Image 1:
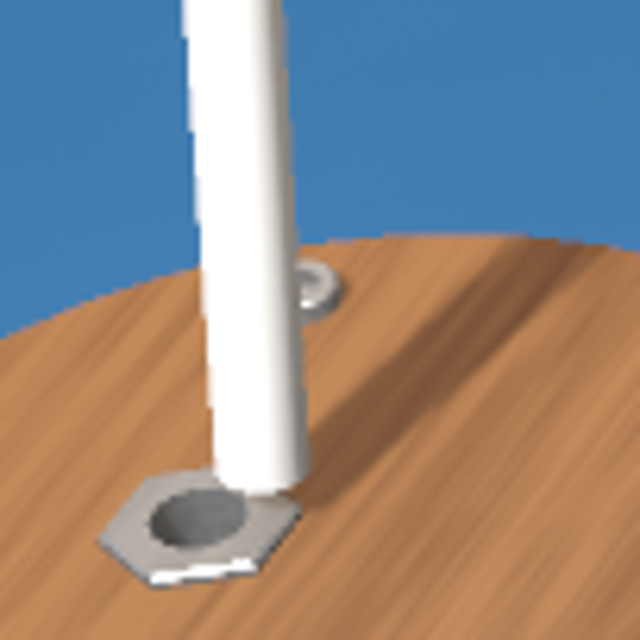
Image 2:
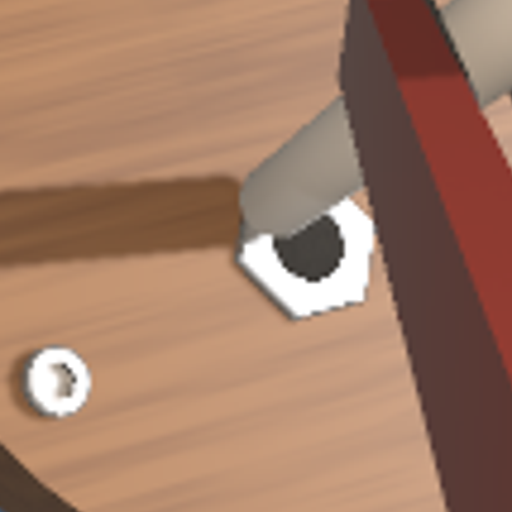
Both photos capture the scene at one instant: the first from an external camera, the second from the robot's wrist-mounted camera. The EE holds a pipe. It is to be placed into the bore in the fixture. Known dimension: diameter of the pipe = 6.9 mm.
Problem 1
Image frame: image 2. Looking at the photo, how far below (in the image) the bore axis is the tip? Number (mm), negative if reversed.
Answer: -4.5

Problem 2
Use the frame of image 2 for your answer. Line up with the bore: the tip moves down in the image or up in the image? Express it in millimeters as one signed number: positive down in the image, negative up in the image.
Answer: 4.5

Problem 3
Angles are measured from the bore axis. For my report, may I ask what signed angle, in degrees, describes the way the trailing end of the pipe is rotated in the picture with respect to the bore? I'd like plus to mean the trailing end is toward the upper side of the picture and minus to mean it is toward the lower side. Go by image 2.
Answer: +4°

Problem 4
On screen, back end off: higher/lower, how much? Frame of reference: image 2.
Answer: Higher, 4°

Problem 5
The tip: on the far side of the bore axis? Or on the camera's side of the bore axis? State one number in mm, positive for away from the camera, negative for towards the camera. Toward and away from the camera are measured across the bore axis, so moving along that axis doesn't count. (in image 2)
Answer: -2.9

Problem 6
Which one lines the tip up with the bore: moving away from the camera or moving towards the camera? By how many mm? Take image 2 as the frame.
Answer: Away, 2.9 mm

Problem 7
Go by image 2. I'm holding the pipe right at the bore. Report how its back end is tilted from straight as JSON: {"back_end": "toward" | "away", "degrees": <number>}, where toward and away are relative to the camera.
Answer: {"back_end": "toward", "degrees": 7}

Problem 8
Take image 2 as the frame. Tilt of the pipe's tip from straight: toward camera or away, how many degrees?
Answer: Away, 7°
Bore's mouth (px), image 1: (198, 518)
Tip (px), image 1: (263, 468)
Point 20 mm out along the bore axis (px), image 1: (151, 293)
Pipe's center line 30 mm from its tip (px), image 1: (240, 101)
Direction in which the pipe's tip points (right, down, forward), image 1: [-0.02, 0.81, 0.59]
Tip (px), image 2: (275, 201)
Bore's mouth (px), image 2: (308, 242)
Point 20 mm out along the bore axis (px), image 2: (390, 214)
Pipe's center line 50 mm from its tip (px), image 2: (420, 91)
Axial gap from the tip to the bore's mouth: 3.1 mm
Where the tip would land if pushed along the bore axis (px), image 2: (264, 205)
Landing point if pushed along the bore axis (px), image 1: (270, 502)

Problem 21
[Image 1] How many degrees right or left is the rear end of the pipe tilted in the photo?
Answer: 7° right.

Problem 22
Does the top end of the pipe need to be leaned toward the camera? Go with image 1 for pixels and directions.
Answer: Yes
